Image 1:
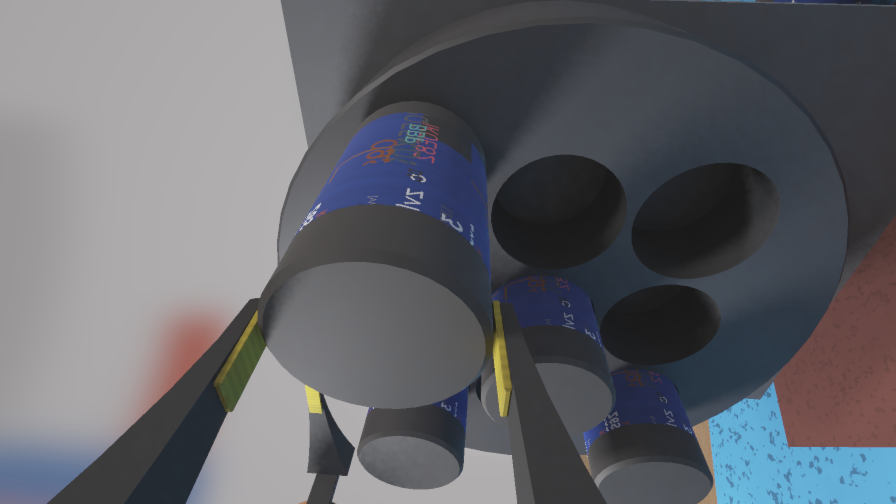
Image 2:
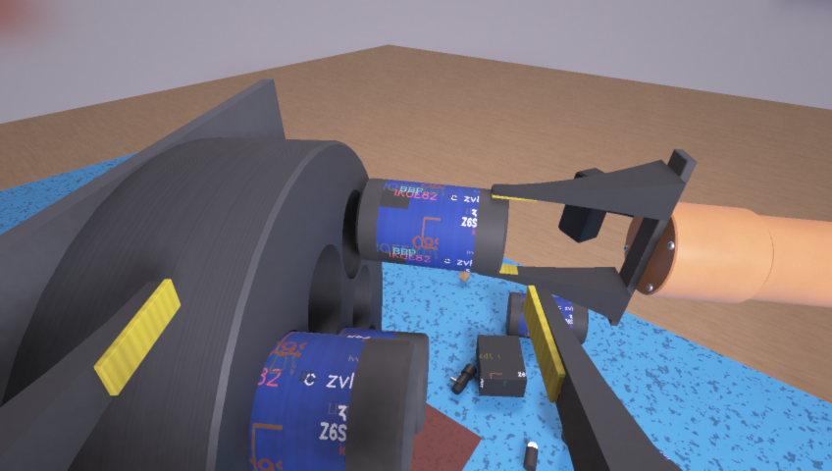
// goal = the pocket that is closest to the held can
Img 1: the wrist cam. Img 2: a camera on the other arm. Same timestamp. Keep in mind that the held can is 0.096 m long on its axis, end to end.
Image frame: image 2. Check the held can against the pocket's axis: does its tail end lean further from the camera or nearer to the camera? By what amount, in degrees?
1 deg nearer

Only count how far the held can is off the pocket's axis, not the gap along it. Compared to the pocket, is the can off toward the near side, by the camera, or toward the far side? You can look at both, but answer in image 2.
Toward the far side, 18.5 mm.

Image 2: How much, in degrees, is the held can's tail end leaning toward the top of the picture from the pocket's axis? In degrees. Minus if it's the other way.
-4
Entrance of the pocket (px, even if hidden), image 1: x=418, y=208
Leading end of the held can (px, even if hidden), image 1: x=417, y=168
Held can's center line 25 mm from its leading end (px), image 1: x=410, y=198
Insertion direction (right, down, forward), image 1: [0.09, -0.57, 0.81]
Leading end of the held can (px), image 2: x=366, y=218
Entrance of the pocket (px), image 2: x=354, y=234
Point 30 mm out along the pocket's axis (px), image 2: x=399, y=236
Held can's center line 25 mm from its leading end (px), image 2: x=400, y=222
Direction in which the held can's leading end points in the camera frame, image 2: [-0.99, -0.11, 0.11]
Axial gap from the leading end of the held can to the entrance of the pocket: 3.2 mm
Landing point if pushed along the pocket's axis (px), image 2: x=361, y=218
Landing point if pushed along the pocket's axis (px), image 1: x=418, y=165
